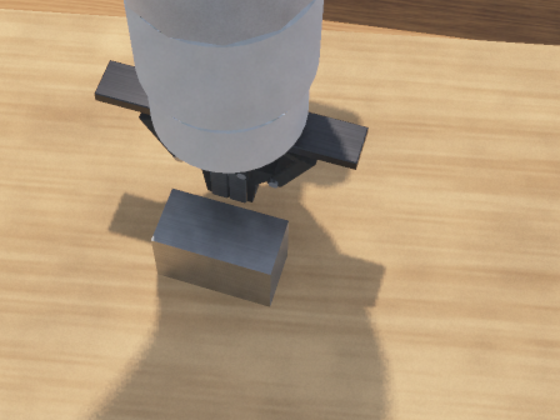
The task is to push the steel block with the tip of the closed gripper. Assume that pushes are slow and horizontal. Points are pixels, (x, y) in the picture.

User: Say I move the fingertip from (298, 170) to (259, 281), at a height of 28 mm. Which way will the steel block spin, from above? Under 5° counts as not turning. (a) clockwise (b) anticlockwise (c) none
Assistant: a
